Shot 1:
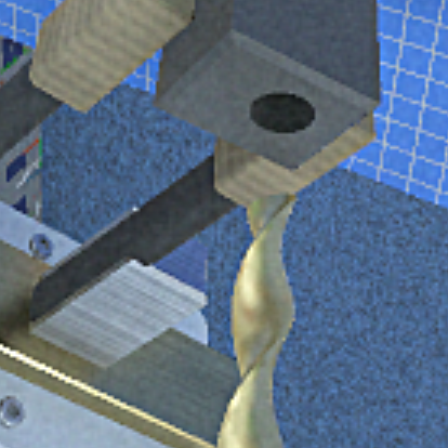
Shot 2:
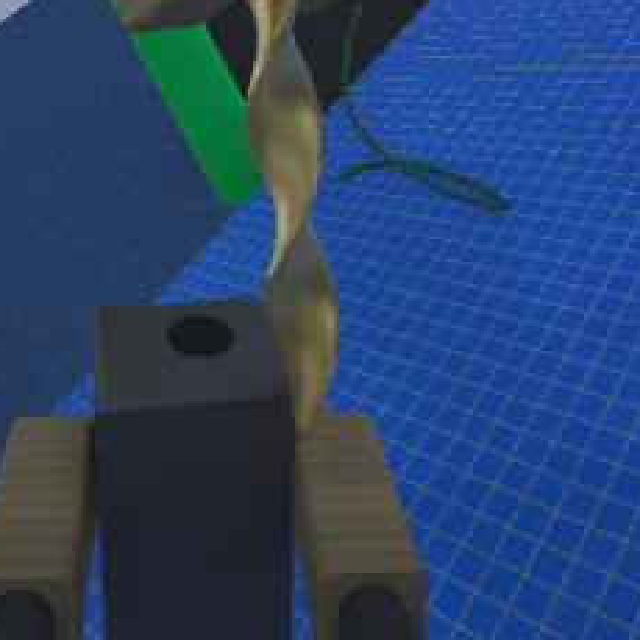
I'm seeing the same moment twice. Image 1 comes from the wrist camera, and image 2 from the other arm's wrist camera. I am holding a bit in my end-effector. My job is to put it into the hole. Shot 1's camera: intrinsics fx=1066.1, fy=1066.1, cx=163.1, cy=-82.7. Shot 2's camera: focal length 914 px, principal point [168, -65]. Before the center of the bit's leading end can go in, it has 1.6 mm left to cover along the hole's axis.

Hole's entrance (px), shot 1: [281, 113]
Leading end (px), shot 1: [271, 204]
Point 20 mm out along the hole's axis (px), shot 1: [275, 258]
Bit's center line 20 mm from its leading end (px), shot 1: [261, 337]
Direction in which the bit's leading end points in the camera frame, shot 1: [0.15, -0.58, 0.80]
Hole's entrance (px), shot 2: [200, 335]
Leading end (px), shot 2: [310, 405]
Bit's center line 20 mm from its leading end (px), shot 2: [293, 224]
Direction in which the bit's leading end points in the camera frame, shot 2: [0.11, 0.99, 0.12]
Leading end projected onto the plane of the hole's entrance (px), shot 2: [309, 418]
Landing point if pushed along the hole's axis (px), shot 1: [272, 194]

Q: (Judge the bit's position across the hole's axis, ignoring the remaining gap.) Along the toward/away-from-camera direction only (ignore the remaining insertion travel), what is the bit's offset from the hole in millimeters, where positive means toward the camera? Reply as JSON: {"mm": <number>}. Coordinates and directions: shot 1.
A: {"mm": -17.9}

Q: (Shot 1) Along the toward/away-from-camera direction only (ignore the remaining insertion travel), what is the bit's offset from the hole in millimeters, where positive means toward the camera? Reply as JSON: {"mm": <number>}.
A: {"mm": -17.9}

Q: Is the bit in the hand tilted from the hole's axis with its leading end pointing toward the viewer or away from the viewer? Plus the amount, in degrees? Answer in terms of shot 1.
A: 7 deg away

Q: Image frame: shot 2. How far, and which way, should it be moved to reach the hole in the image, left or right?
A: 12.3 mm left

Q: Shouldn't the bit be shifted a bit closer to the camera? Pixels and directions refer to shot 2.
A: No

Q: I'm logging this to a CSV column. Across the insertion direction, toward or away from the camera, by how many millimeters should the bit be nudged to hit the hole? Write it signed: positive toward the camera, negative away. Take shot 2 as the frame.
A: -13.1
